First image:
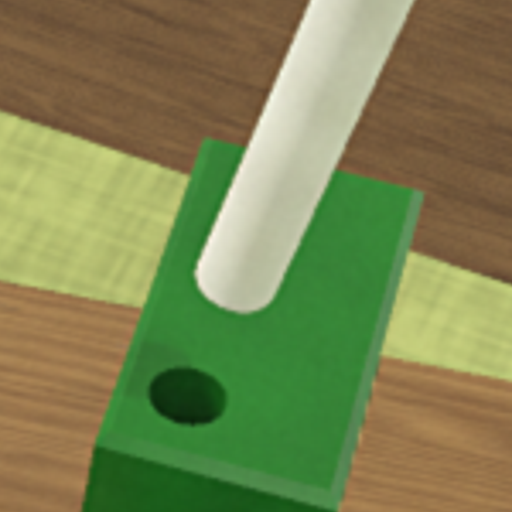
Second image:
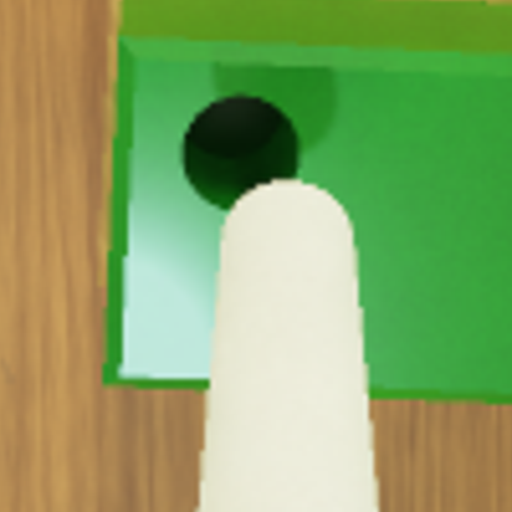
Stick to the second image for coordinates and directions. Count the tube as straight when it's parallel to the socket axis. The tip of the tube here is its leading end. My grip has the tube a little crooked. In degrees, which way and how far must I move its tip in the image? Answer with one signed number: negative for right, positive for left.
4°

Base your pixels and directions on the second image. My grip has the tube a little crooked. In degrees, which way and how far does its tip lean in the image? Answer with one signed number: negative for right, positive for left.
-4°

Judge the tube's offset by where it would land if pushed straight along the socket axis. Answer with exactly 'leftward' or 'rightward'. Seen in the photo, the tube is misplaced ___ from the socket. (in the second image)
rightward

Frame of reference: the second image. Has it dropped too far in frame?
Yes

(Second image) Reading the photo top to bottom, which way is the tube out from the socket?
Toward the bottom

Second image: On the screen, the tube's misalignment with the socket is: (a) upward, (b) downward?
(b) downward

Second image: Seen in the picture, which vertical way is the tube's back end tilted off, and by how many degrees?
Down, 7°

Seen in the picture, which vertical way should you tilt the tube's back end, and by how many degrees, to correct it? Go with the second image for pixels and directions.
Up, 7°
